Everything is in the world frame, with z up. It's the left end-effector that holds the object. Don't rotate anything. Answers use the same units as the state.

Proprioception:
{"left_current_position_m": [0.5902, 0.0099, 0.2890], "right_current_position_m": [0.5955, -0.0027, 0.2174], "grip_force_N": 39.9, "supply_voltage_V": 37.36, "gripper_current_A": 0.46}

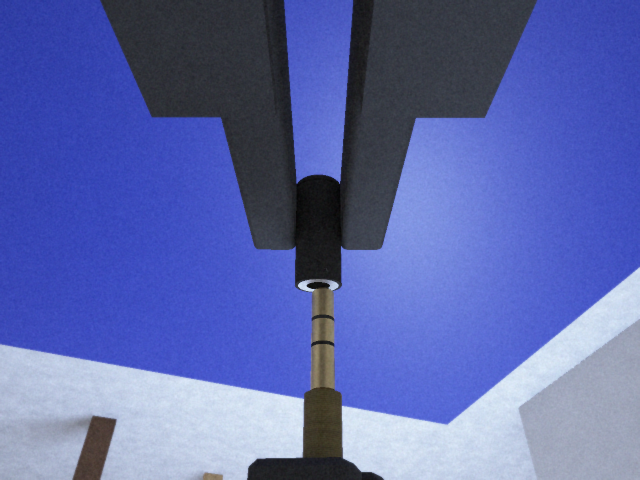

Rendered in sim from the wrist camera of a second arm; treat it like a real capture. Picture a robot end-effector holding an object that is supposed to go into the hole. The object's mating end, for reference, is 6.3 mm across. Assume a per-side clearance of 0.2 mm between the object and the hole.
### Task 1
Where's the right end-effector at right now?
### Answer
[0.5955, -0.0027, 0.2174]
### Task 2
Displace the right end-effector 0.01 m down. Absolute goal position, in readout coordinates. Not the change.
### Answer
[0.5955, -0.0027, 0.2074]
